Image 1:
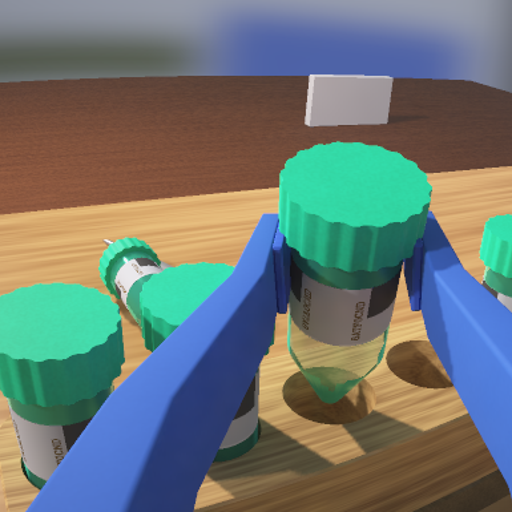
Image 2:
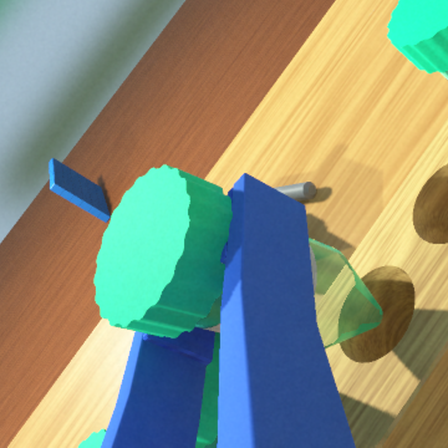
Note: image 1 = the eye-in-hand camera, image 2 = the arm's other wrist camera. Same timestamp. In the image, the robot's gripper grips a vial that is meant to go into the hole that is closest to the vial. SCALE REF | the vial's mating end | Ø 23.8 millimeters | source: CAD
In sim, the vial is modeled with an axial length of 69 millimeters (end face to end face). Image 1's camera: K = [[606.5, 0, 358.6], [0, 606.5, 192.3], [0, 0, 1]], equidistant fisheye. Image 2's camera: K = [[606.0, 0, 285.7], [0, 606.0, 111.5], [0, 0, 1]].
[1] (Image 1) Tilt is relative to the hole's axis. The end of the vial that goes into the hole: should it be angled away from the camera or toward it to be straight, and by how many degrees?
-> Toward the camera, 15°

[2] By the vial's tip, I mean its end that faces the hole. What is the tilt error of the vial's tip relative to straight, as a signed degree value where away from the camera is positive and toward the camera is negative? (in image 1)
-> +15°

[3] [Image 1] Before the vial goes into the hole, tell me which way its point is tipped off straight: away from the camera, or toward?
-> Away

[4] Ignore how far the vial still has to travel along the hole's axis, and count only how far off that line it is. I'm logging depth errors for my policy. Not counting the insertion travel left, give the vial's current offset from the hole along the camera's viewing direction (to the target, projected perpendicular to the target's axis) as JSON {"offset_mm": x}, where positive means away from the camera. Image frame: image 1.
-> {"offset_mm": -1.5}
